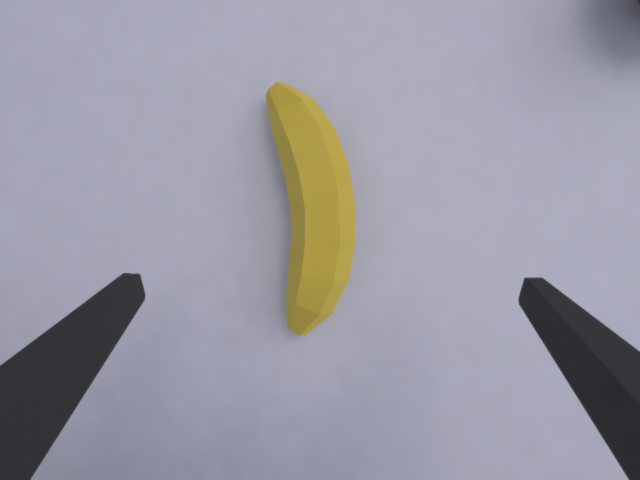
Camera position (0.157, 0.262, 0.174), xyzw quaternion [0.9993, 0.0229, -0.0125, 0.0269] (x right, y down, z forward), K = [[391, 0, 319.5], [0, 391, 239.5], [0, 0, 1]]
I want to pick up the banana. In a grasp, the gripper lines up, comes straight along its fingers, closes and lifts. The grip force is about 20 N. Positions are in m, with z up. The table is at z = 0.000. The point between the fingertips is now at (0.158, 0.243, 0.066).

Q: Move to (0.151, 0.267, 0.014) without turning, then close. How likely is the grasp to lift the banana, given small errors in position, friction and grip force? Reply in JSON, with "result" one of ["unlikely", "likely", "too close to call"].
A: {"result": "too close to call"}

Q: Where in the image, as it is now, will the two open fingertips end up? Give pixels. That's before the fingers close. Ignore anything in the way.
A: (189, 205) and (446, 206)

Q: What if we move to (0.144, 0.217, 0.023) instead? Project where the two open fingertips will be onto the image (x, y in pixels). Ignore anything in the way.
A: (160, 330) and (427, 333)

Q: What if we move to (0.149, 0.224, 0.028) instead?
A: (169, 315) and (445, 319)

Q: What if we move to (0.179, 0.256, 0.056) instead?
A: (228, 242) and (578, 244)

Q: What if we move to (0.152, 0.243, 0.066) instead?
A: (122, 283) and (499, 287)

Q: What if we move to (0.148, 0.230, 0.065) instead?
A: (112, 330) and (482, 335)
